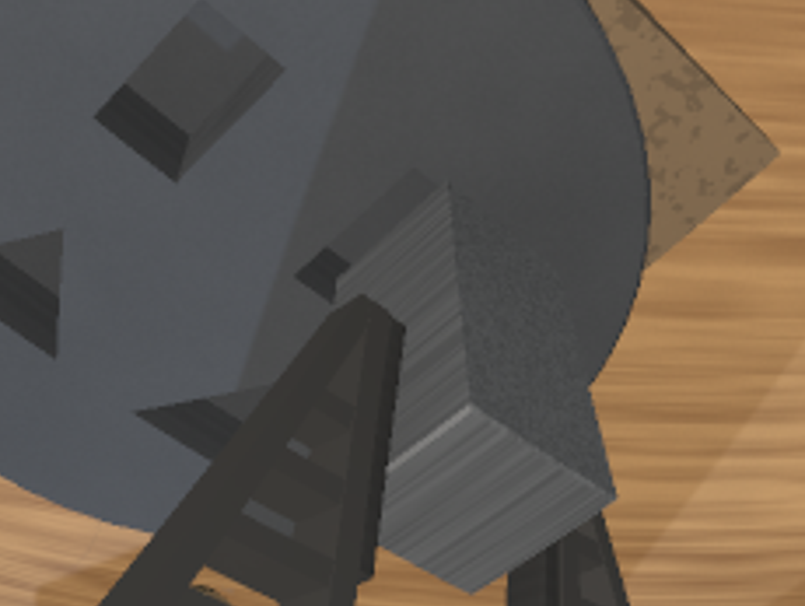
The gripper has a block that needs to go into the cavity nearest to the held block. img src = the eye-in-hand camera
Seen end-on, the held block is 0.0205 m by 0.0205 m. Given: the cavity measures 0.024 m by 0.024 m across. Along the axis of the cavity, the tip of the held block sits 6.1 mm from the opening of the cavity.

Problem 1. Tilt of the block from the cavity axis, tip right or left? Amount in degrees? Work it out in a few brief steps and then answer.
Tip at [448, 274]
30 mm back along its center line: [463, 435]
If it were straight, that would be at [471, 440]
The difference has a component of 7.2 px left
At about 9.49 px/mm, that's 7.2 / 9.49 = 0.8 mm
Its tail end leans asin(0.8 / 30) = 2° that way, so its tip points right
=> Right, 2°
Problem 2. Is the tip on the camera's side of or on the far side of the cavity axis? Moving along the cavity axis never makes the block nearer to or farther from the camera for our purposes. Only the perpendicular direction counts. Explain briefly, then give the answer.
Tip at [448, 274], cavity at [416, 272]
Gap along the axis ≈ 6.1 mm
Pushed straight in, it lands at [444, 247]
Its miss has a component of 22.1 px towards the camera
Scale that way ≈ 5.92 px/mm
Offset = 22.1 / 5.92 = 3.7 mm
=> Camera's side
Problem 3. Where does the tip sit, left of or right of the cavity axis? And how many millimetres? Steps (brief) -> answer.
Tip at [448, 274], cavity at [416, 272]
Gap along the axis ≈ 6.1 mm
Pushed straight in, it lands at [444, 247]
Its miss has a component of 30.6 px right
Scale that way ≈ 7.38 px/mm
Offset = 30.6 / 7.38 = 4.1 mm
=> Right, 4.1 mm
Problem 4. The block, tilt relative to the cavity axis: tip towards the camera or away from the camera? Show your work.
Tip at [448, 274]
30 mm back along its center line: [463, 435]
If it were straight, that would be at [471, 440]
The difference has a component of 5.5 px towards the camera
At about 6.38 px/mm, that's 5.5 / 6.38 = 0.9 mm
Its tail end leans asin(0.9 / 30) = 2° that way, so its tip points away from the camera
=> Away
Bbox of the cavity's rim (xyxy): [292, 166, 539, 364]
